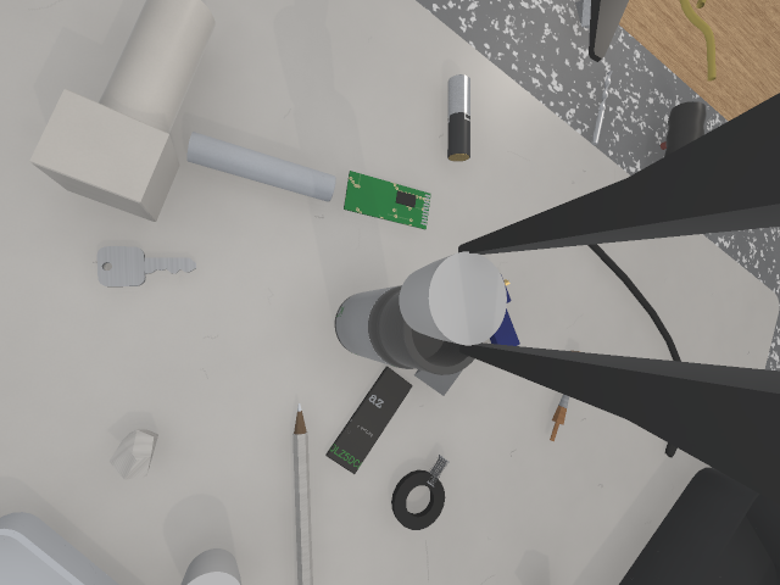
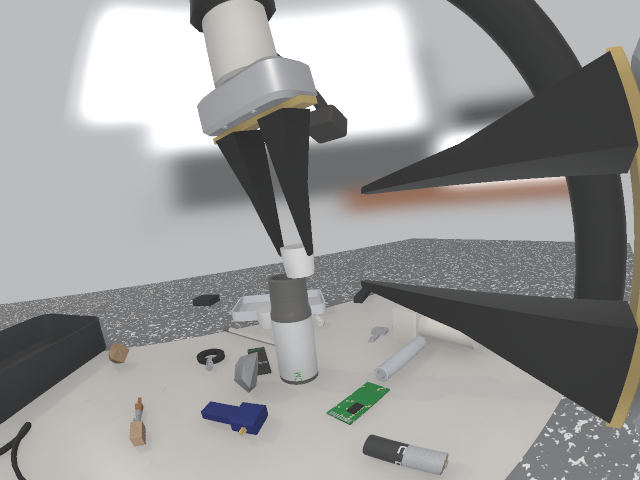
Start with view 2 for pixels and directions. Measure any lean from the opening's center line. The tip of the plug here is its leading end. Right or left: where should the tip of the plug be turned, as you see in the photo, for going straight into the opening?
left

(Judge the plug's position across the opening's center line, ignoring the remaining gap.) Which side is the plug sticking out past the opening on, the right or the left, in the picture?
right

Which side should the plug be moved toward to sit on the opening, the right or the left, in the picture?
left

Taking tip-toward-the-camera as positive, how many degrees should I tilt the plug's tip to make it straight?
3 degrees

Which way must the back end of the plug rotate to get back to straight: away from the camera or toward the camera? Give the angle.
Away from the camera, 3°

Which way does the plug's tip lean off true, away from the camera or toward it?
Away

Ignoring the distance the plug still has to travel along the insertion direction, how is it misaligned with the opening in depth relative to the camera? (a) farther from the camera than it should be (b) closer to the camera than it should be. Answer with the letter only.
b

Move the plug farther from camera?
Yes
